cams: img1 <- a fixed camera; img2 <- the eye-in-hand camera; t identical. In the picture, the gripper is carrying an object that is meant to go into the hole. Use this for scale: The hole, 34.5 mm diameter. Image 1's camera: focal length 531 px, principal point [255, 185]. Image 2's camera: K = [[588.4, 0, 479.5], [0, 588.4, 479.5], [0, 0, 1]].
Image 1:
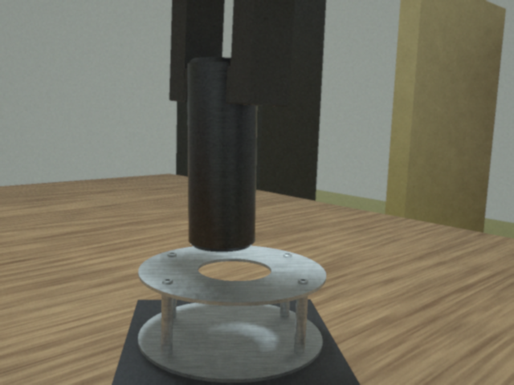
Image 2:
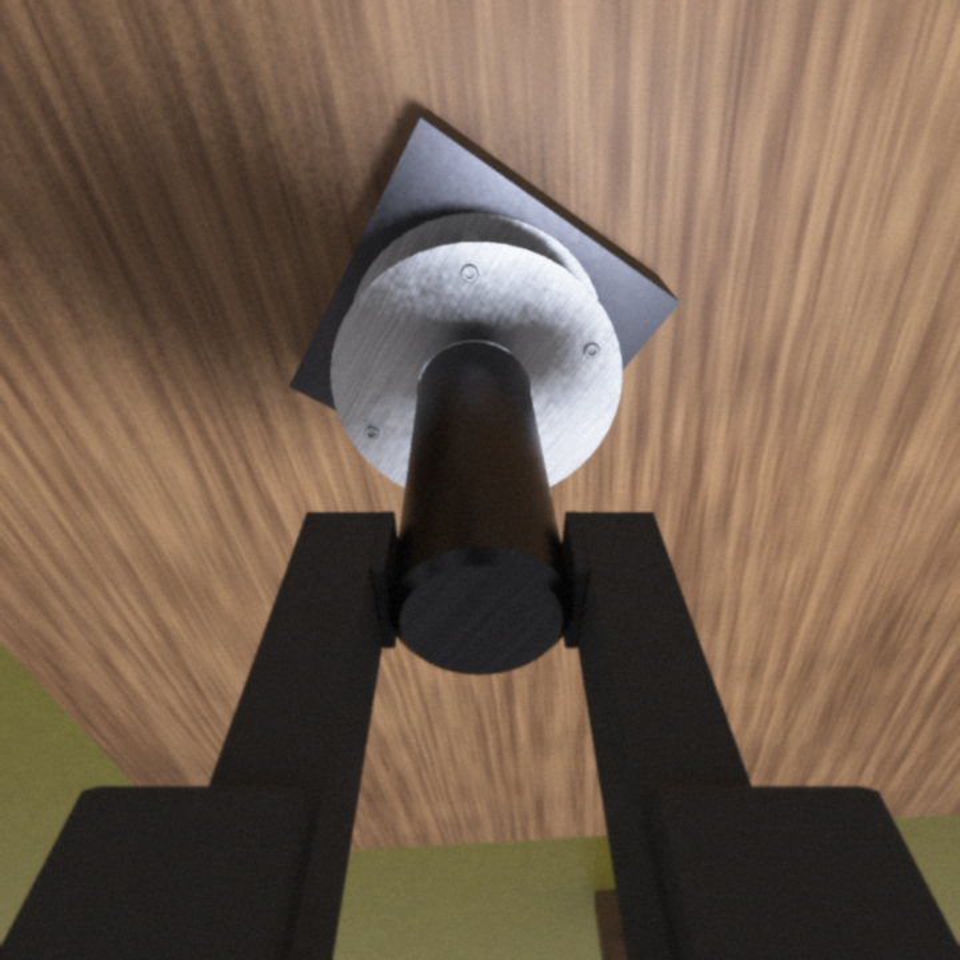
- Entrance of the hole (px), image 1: [234, 268]
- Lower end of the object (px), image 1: [221, 244]
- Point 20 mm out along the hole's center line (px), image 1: [236, 227]
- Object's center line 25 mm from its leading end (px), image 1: [222, 190]
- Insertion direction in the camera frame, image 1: [-0.04, 0.99, 0.15]
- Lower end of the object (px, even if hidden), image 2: [474, 391]
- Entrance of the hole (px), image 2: [474, 394]
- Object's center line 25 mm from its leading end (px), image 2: [475, 439]
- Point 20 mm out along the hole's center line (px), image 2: [474, 429]
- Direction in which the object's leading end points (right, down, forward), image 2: [-0.02, -0.58, 0.81]
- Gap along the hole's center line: 12.9 mm
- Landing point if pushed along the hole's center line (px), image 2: [473, 370]
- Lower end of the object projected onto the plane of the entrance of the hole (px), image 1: [221, 271]

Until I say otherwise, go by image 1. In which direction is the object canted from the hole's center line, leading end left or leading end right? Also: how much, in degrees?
Right, 1 degree

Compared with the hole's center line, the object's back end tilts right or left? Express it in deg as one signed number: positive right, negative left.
-1

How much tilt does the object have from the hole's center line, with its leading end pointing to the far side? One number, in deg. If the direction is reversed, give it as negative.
0

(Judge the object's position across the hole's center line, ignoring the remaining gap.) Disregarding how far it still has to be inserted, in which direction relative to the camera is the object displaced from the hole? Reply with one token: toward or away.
toward
